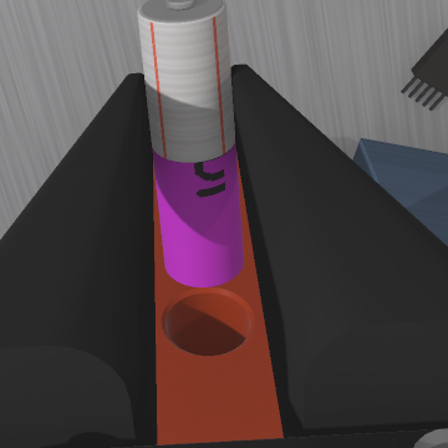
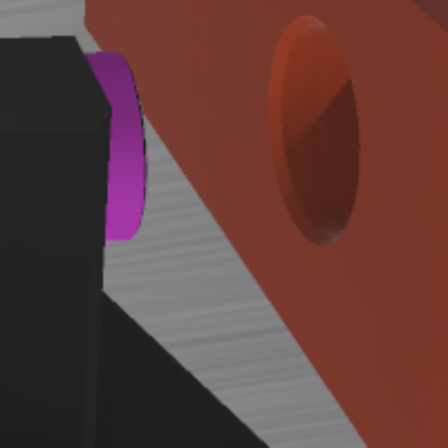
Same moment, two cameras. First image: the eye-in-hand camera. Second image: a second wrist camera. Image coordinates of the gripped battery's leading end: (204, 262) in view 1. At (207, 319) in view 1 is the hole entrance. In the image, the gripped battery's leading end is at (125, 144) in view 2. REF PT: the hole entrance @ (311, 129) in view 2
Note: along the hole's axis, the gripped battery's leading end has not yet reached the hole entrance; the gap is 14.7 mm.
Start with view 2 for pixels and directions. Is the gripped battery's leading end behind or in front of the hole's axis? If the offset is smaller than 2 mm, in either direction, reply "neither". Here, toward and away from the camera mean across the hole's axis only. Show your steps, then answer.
View 2: tip at (125, 144), hole at (311, 129)
View 1: tip at (204, 262), hole at (207, 319)
Let g be the gap along the axis, d the offset away from view 2's camera, and s the offset downward in view 2
s ≈ 0.7 mm
In view 2 it looks 13.3 mm out along the axis: 0.93 g + 0.37 d = 13.3
In view 1 it looks 0.0 mm across the axis (right is positive): -0.49 d - 0.87 s = 0.0
Solving: g = 14.8 mm, d = -1.2 mm
So: neither

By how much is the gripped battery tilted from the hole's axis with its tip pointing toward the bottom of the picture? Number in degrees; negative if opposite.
0

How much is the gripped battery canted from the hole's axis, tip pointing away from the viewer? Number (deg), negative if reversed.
-3
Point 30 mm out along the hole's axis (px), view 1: (200, 188)
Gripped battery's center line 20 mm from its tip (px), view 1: (195, 167)
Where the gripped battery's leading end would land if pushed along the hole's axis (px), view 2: (317, 138)
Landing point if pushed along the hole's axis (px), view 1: (207, 325)

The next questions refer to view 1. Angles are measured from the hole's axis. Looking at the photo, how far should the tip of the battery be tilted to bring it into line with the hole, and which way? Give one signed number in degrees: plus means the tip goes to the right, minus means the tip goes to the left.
-2°

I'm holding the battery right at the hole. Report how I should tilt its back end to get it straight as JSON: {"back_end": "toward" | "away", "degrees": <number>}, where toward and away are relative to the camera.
{"back_end": "toward", "degrees": 3}

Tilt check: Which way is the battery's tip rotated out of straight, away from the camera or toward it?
The tip is rotated 3° toward the camera.
